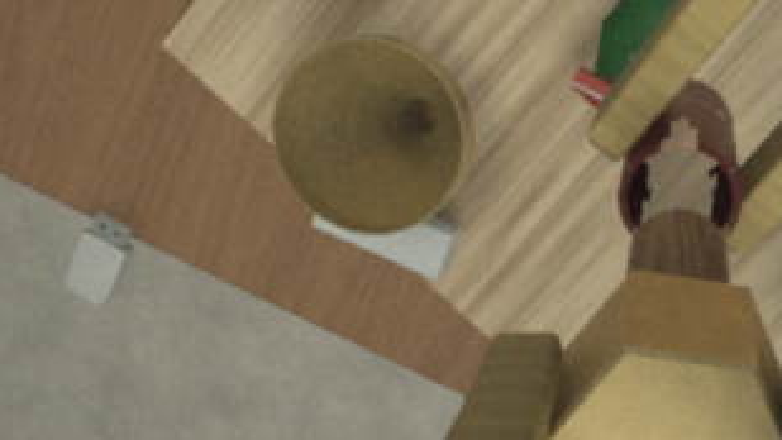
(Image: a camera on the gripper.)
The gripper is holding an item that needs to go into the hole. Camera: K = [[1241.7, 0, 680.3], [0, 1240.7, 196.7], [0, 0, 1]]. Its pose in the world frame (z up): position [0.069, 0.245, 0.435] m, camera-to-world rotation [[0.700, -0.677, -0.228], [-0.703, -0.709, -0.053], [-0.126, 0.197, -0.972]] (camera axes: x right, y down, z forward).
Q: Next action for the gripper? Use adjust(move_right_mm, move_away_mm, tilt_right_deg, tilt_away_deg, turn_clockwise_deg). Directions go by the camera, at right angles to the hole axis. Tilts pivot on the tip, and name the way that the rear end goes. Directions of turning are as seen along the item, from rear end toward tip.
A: adjust(0.0, 0.0, 0, 0, 0)
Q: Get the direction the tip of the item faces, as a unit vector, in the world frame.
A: [0.00, 0.16, -0.99]
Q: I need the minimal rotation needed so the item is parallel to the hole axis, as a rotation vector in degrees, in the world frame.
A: [0, 0, 0]
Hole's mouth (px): (679, 199)
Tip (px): (678, 255)
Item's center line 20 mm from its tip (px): (676, 321)
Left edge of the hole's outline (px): (626, 198)
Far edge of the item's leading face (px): (677, 301)
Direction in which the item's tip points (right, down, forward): [0.01, -0.31, 0.95]
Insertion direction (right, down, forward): [0.01, -0.31, 0.95]
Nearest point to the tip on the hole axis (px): (678, 255)
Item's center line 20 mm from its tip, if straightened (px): (676, 321)
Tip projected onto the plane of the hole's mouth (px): (679, 199)
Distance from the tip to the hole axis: 0.0 mm
